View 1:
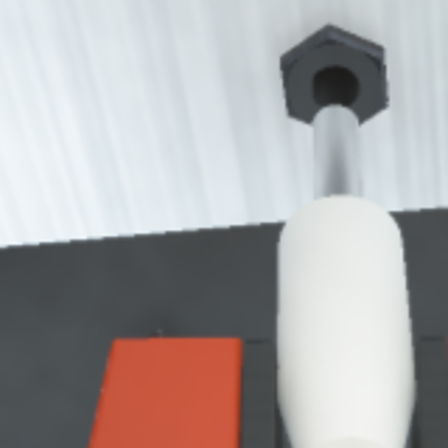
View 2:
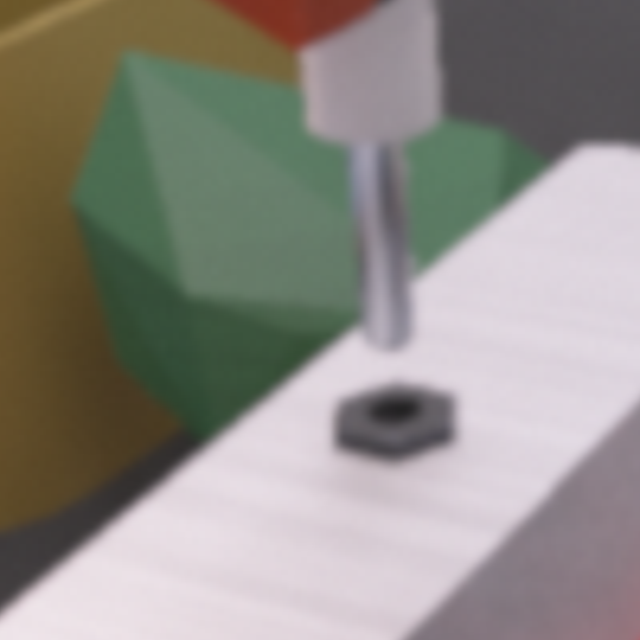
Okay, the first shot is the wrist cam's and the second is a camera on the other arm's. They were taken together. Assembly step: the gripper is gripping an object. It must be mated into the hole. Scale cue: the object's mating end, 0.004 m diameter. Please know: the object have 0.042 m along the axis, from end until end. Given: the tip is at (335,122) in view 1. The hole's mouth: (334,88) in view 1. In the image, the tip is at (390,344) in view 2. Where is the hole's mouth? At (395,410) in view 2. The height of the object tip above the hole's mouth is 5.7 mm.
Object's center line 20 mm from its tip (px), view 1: (341,263)
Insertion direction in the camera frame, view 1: [-0.01, -0.71, 0.71]
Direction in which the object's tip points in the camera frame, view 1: [-0.03, -0.70, 0.71]
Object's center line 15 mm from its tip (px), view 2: (376,157)
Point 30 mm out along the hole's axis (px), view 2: (365,38)
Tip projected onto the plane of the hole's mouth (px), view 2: (395,411)
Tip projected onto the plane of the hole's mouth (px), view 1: (334,88)

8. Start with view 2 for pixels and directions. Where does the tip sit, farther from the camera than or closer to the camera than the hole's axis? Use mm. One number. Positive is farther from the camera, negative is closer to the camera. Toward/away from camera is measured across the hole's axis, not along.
0.0

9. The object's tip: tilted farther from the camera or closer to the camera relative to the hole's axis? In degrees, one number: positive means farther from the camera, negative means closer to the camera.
-1
